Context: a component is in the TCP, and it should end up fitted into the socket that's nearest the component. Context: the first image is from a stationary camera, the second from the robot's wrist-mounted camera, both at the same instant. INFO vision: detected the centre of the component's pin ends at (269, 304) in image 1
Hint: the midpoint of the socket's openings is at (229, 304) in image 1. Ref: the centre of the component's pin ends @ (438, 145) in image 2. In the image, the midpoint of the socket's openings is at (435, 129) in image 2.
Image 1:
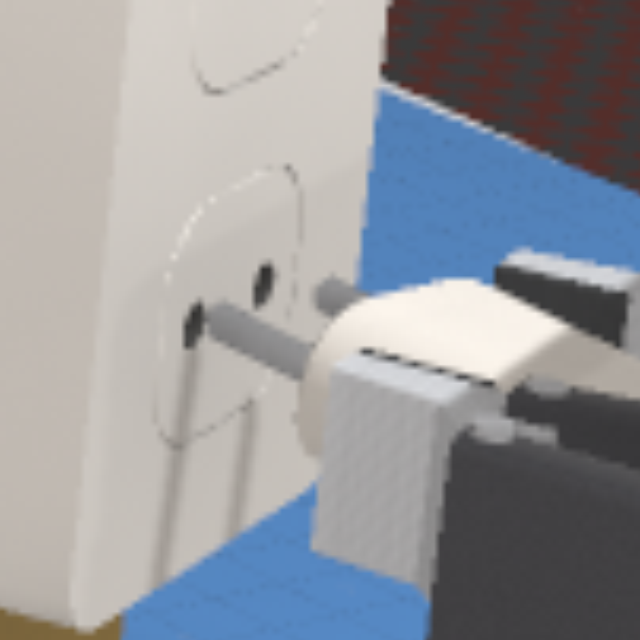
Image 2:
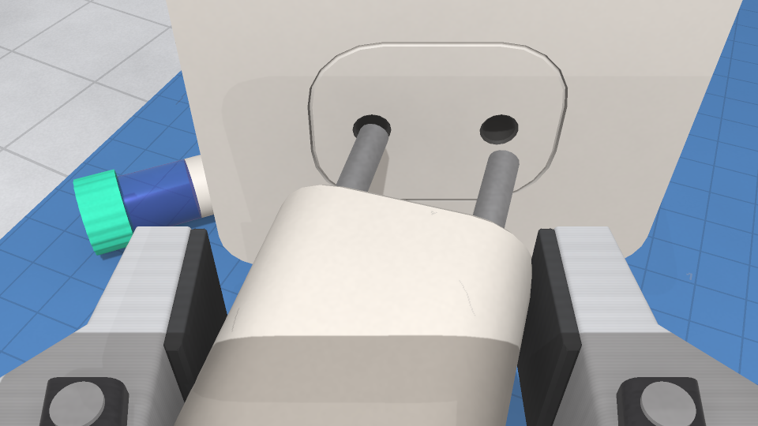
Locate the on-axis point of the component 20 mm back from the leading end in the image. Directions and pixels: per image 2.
(402, 254)
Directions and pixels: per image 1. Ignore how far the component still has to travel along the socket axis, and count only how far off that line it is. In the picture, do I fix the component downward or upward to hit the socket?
Fix it downward in the picture.
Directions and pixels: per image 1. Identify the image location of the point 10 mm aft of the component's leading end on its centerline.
(333, 337)
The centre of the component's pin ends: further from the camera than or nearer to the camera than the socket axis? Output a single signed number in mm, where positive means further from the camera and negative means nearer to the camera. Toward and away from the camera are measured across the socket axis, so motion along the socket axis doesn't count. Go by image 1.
-0.3
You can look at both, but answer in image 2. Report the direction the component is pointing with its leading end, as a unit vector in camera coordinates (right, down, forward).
[0.29, -0.75, 0.60]
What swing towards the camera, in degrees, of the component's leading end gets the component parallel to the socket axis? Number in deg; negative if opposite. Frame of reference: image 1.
14
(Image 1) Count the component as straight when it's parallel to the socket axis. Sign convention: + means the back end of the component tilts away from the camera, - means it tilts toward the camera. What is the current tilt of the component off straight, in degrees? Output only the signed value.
-14
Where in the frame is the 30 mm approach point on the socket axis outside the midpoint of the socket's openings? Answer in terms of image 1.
(466, 363)
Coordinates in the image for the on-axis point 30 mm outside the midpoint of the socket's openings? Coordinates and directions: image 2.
(450, 288)
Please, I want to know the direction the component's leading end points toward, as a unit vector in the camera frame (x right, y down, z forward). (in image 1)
[-0.71, -0.34, 0.62]
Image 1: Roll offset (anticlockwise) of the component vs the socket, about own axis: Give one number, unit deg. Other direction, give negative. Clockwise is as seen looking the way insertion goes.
0
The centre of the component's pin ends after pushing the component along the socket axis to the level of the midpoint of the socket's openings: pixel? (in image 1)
(230, 295)
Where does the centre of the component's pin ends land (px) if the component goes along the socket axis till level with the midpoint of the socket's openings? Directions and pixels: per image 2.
(436, 123)
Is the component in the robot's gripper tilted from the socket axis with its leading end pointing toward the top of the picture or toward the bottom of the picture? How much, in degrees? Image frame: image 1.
10° up
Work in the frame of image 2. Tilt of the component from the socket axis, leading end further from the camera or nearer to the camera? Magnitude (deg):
3° nearer
